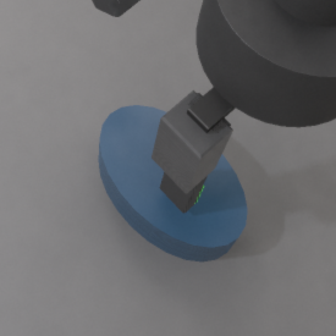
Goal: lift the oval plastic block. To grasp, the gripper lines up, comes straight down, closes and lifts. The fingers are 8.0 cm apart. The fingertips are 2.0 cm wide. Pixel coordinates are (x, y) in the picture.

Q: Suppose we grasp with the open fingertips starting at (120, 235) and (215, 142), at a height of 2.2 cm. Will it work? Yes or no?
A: Yes
